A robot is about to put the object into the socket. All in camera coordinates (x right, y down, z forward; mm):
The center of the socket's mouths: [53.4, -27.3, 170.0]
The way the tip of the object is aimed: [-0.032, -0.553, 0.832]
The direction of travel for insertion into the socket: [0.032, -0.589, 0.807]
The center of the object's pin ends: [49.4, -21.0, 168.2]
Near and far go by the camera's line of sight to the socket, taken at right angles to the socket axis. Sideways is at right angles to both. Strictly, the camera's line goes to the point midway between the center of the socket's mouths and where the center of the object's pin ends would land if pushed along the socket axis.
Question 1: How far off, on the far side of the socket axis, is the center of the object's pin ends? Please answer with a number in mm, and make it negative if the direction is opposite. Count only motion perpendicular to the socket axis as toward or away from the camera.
1.6

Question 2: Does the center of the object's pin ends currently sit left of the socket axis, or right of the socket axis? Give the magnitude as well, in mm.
left, 5.3 mm

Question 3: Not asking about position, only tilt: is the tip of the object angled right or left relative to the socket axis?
left
